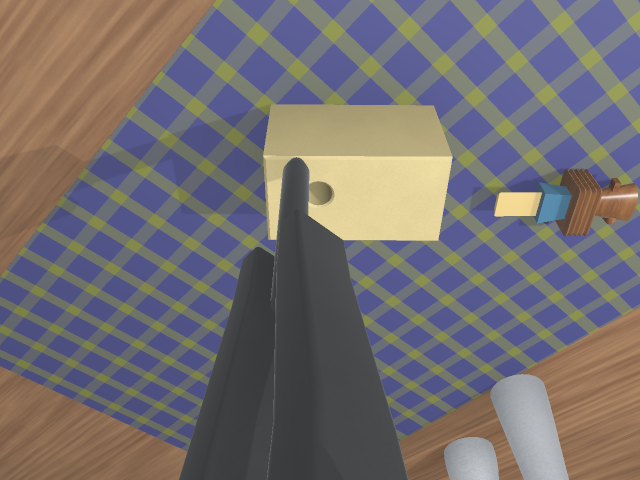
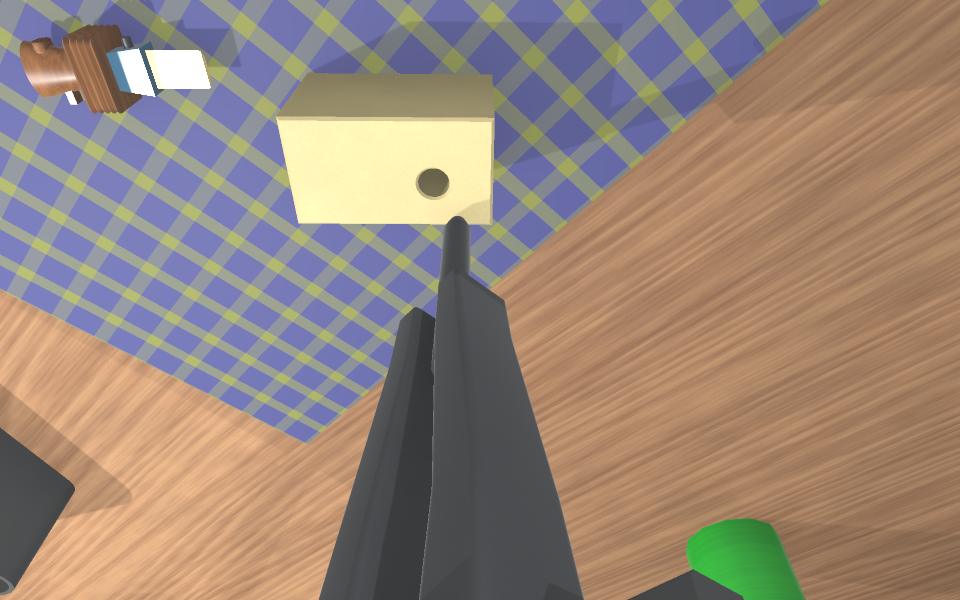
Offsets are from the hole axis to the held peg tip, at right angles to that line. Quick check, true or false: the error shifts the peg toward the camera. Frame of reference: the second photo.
False
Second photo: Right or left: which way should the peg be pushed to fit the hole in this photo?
It should be pushed to the left.
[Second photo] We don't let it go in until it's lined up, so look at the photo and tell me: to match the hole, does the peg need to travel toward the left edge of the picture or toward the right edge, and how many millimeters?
Toward the left edge, 10 mm
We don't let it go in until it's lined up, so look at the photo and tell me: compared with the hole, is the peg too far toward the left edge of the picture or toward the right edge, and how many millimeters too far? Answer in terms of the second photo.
Toward the right edge, 10 mm
